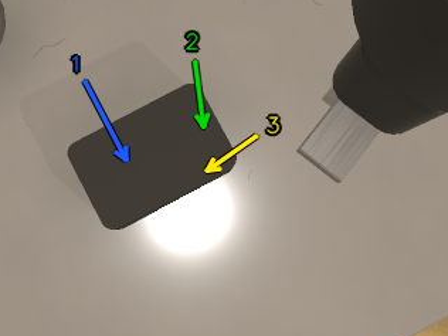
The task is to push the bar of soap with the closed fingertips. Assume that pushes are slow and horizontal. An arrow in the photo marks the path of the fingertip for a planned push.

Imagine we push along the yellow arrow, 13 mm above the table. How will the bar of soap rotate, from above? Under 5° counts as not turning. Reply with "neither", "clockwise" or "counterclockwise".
clockwise
